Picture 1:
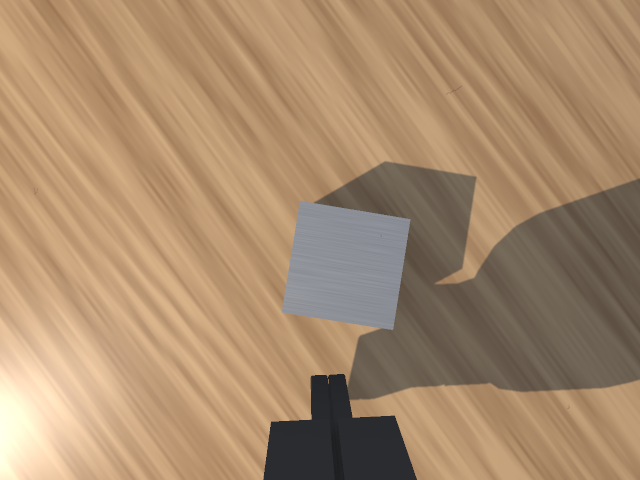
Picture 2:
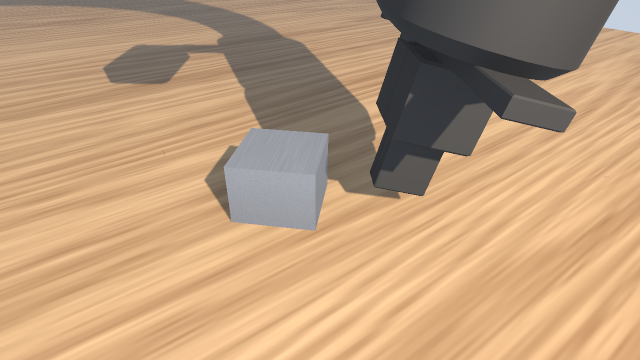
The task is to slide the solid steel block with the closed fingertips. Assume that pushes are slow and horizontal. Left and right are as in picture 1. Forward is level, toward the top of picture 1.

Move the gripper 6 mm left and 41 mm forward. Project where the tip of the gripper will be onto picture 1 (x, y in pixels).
[312, 287]

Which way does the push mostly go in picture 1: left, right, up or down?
up

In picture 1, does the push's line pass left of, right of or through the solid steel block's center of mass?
Left of it

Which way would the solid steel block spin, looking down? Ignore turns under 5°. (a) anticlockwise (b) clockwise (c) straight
b

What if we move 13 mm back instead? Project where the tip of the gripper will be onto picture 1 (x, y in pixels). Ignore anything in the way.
[328, 437]

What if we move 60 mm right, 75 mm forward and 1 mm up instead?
[490, 193]
